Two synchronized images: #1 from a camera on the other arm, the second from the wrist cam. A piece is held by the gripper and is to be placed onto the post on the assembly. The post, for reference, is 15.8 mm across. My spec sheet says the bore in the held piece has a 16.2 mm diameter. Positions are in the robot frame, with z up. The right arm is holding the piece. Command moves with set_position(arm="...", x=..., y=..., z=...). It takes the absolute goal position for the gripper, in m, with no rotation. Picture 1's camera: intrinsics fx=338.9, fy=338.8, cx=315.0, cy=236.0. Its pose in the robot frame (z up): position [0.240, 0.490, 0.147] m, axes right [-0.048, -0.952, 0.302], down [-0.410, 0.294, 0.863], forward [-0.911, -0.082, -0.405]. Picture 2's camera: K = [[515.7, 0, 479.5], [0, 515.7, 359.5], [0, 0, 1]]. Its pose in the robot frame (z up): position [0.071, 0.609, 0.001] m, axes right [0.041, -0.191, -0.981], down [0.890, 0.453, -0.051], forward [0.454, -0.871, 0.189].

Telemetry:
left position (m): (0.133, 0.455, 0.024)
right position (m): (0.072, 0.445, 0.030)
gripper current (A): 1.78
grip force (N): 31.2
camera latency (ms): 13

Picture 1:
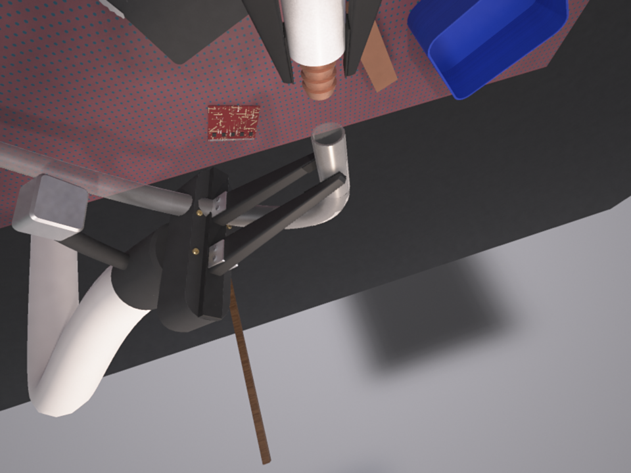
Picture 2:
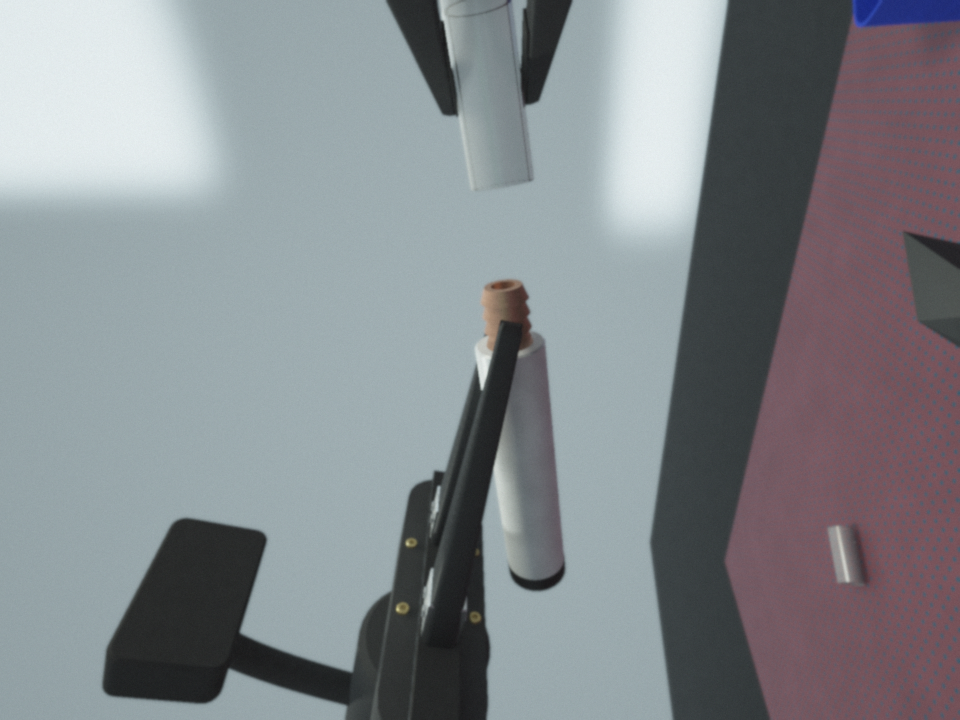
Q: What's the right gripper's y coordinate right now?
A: 0.445
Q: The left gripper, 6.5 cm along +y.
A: set_position(arm="left", x=0.133, y=0.520, z=0.024)
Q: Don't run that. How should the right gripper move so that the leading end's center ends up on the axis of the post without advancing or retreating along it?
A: set_position(arm="right", x=0.072, y=0.448, z=0.033)
